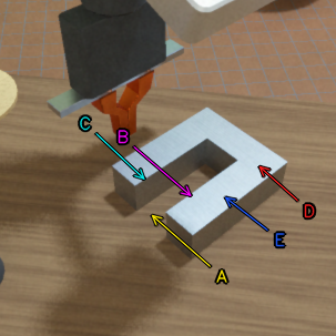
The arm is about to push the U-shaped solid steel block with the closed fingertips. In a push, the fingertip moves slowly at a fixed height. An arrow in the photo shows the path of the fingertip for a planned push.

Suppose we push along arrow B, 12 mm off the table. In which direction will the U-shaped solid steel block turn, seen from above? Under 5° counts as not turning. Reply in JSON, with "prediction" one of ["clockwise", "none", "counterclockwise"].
{"prediction": "counterclockwise"}
